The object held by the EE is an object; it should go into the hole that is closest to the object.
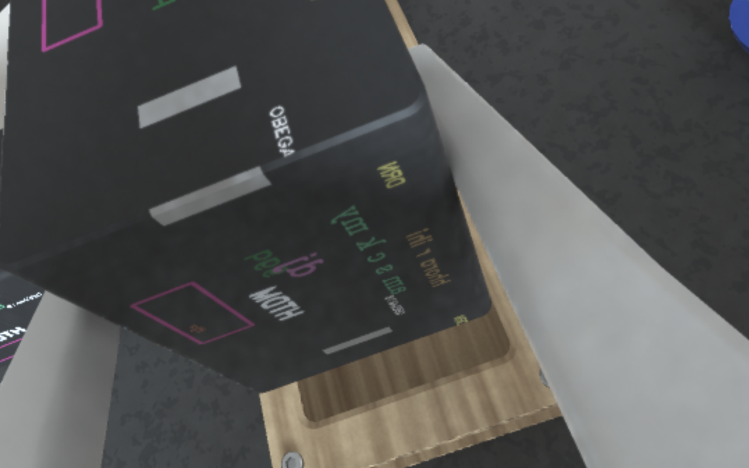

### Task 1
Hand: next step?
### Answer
It's lined up and straight, so guide it straight in.
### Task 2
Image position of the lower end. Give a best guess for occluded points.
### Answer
[337, 237]
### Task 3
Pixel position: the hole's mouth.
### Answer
[373, 283]
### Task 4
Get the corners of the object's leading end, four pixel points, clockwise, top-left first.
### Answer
[216, 181], [405, 107], [492, 310], [255, 393]
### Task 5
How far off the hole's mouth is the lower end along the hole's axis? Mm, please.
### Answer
35 mm
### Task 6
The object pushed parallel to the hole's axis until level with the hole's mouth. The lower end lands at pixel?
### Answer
[373, 283]
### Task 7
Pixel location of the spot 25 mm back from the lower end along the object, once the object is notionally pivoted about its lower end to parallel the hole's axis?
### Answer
[302, 194]
